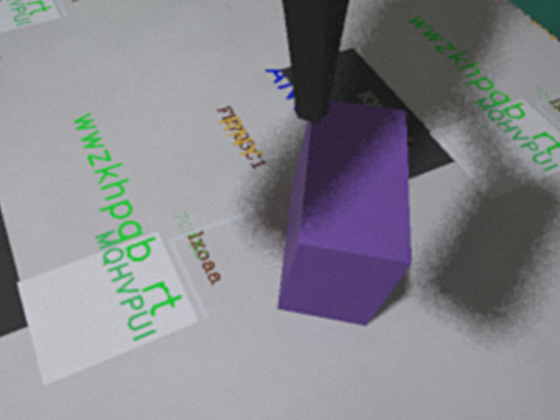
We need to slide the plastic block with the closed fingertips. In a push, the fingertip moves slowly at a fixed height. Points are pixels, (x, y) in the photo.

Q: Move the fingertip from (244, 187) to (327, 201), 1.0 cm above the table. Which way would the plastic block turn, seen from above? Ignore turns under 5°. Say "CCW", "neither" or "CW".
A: CW
